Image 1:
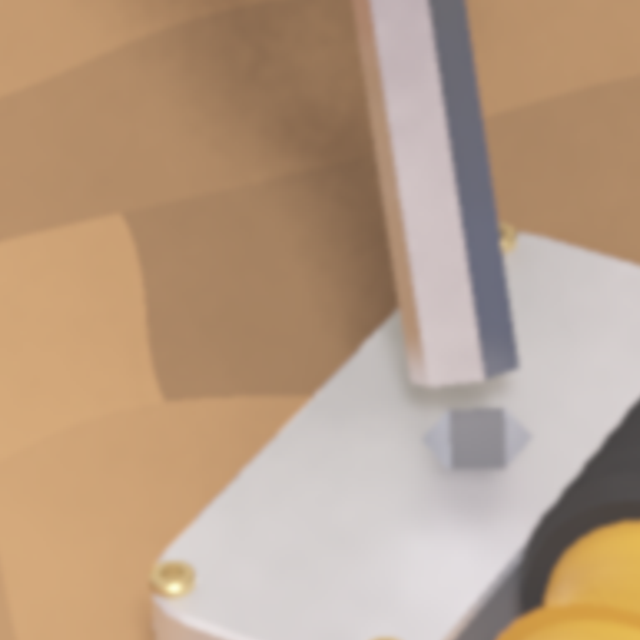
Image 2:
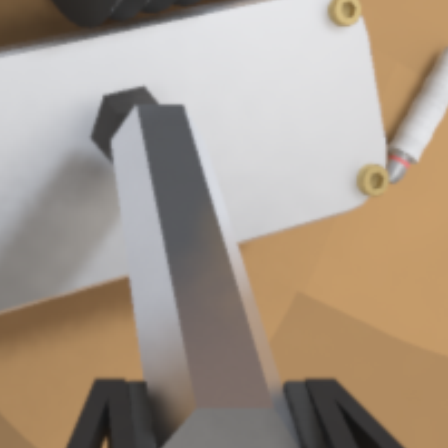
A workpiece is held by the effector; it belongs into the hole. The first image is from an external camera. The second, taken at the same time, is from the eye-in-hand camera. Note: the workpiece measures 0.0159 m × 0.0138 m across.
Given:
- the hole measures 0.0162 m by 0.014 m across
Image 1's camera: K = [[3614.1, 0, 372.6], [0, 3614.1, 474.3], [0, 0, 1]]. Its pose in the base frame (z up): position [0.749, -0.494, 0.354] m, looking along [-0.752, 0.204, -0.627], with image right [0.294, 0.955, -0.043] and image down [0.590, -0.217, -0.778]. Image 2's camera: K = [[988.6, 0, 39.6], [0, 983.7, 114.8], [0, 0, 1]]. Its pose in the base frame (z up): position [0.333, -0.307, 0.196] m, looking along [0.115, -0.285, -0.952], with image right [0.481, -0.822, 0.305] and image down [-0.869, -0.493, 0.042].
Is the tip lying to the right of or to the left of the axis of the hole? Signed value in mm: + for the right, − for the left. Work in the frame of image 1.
-1.4

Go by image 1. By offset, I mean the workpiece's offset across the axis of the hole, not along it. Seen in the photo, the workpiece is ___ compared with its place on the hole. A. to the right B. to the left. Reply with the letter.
B

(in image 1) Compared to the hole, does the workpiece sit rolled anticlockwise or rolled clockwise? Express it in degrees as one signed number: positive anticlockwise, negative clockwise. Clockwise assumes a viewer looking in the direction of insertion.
-8

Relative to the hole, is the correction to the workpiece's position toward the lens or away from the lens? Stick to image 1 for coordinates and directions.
Toward the lens

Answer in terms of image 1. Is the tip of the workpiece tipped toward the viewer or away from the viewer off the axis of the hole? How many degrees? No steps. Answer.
29° toward

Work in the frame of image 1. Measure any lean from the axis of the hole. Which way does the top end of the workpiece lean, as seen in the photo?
Left

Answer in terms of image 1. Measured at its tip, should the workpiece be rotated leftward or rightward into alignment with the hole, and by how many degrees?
Leftward, 7°

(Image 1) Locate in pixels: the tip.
[465, 375]

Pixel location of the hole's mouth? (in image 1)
[477, 438]

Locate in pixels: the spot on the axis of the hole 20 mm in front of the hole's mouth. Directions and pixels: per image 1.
[473, 326]

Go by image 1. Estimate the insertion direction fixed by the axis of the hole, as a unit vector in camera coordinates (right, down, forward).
[0.04, 0.78, 0.63]

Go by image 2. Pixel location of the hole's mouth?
[131, 128]

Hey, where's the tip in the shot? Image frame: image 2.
[157, 140]

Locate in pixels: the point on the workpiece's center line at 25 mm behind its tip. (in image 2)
[175, 220]

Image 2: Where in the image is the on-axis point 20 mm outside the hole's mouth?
[179, 134]

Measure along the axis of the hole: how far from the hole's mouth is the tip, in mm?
10.8 mm

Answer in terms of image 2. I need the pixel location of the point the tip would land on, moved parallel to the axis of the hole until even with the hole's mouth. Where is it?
[132, 136]

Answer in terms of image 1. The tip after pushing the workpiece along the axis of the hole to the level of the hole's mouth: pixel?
[467, 435]
